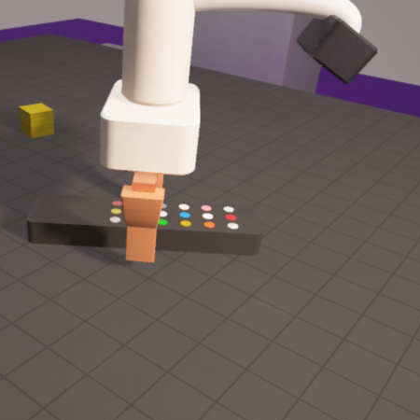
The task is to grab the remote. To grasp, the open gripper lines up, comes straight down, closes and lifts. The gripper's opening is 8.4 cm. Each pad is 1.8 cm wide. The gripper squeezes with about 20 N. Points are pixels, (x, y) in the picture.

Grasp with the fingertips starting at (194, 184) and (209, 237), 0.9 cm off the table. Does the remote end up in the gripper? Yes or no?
No
